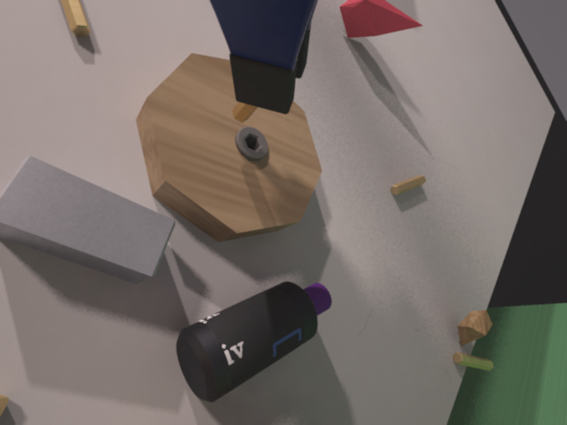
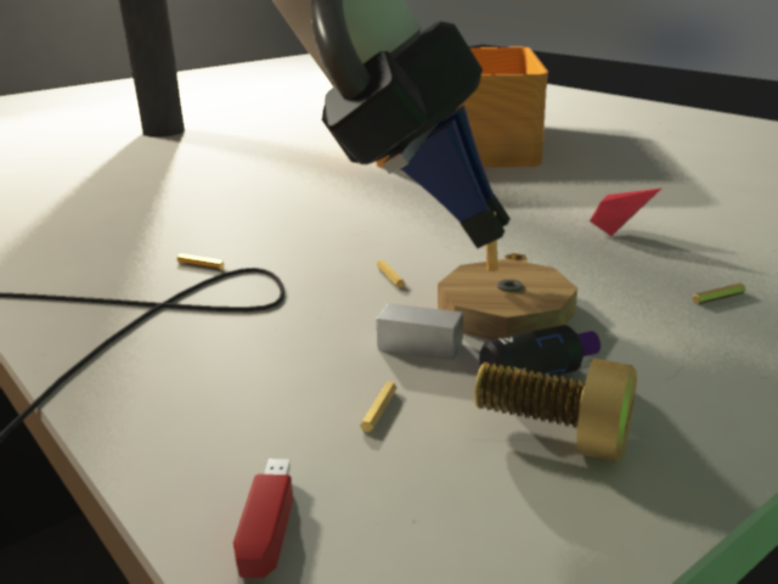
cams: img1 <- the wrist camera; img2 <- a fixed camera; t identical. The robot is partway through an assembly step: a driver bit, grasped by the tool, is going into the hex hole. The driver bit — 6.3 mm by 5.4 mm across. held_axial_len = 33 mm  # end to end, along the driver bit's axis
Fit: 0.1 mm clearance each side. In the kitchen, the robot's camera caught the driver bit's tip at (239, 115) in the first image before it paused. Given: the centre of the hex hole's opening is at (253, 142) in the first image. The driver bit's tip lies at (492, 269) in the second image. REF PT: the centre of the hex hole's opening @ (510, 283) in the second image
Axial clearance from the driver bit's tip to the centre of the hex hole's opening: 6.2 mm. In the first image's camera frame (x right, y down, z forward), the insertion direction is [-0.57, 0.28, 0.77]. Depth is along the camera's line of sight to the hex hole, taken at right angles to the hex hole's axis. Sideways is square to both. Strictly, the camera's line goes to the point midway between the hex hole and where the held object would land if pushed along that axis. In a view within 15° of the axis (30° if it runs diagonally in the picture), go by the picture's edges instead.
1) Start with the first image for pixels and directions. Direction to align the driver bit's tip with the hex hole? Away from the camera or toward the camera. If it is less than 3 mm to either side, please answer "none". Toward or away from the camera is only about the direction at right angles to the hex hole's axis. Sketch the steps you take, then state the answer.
The first image: tip at (239, 115), hex hole at (253, 142)
The second image: tip at (492, 269), hex hole at (510, 283)
Let g be the gap along the axis, d the offset away from the first image's camera, and s the offset downward in the first image
s ≈ -10.3 mm
In the first image it looks 2.4 mm out along the axis: 0.66 g + 0.75 d + 0.04 s = 2.4
In the second image it looks 7.2 mm out along the axis: 0.91 g + 0.36 d - 0.21 s = 7.2
Solving: g = 6.2 mm, d = -1.7 mm
Answer: none
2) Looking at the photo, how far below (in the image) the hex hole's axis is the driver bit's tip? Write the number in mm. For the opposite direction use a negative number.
-10.3
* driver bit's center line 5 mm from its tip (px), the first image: (245, 107)
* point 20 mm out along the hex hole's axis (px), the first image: (283, 116)
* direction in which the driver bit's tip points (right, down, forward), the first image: [-0.52, 0.30, 0.80]
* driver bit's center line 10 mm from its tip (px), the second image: (491, 252)
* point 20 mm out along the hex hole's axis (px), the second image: (511, 249)
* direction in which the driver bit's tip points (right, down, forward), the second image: [0.09, 0.91, 0.41]
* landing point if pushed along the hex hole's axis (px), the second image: (492, 280)
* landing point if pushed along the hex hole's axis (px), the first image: (231, 123)
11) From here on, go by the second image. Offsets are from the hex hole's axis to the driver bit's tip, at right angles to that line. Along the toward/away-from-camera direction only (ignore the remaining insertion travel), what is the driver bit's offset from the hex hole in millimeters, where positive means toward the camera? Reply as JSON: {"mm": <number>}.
{"mm": -3.8}
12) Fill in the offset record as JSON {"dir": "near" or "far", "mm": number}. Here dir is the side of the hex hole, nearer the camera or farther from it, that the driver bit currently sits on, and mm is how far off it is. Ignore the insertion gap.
{"dir": "far", "mm": 3.8}
